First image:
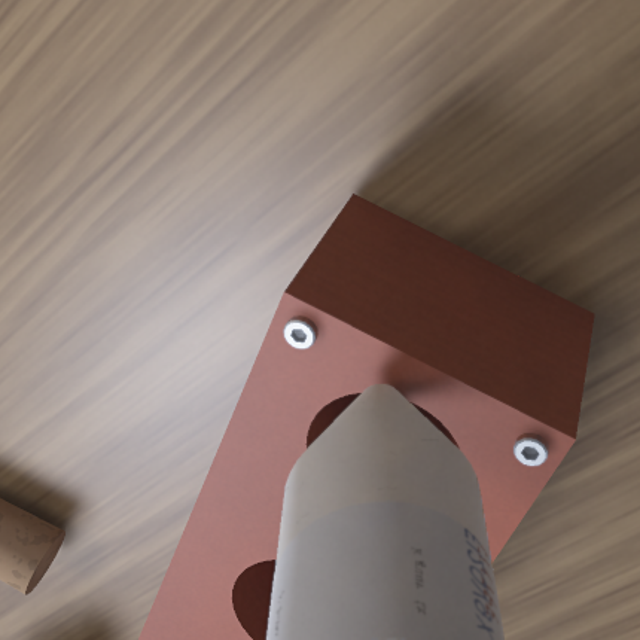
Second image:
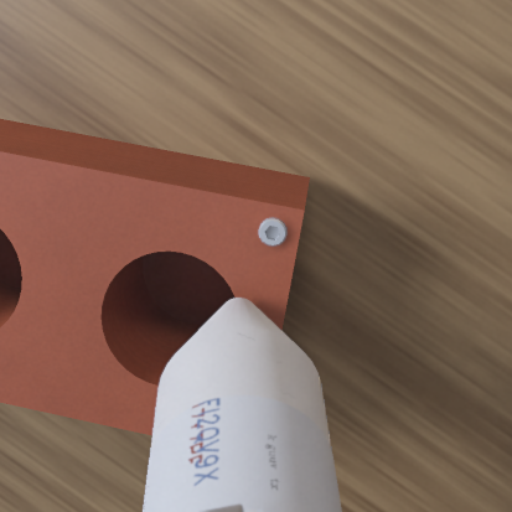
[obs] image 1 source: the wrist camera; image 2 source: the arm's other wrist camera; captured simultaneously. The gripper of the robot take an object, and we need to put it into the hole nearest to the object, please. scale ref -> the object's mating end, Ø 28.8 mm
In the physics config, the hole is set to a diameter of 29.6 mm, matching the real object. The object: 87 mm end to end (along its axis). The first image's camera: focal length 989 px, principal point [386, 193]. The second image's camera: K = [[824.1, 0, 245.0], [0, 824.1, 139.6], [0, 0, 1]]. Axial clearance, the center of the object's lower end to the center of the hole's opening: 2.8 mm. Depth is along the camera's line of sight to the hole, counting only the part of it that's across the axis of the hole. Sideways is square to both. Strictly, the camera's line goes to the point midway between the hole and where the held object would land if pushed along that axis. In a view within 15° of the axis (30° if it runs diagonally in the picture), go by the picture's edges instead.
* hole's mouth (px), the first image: [384, 460]
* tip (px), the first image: [380, 401]
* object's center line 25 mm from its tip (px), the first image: [382, 498]
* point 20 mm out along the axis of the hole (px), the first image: [351, 541]
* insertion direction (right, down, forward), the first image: [0.26, -0.41, 0.87]
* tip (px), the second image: [238, 312]
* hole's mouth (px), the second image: [169, 319]
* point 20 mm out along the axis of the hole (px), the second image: [149, 356]
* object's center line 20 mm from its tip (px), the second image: [239, 375]
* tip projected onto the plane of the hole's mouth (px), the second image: [240, 308]
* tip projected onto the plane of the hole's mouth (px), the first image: [384, 391]
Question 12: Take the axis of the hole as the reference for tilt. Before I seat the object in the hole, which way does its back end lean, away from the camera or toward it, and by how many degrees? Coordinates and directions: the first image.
Toward the camera, by 9 degrees.
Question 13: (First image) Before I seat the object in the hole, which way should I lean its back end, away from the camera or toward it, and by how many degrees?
Away from the camera, by 9 degrees.
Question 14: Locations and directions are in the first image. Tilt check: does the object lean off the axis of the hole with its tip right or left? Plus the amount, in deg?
14 degrees left
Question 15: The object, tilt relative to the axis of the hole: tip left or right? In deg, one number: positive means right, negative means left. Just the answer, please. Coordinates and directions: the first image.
-14
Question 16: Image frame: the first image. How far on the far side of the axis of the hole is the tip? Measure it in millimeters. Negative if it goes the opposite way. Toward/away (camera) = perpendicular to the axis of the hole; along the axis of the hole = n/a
-14
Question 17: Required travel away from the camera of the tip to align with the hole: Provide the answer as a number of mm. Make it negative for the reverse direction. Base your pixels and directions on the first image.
14
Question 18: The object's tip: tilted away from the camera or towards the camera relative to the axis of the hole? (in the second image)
towards
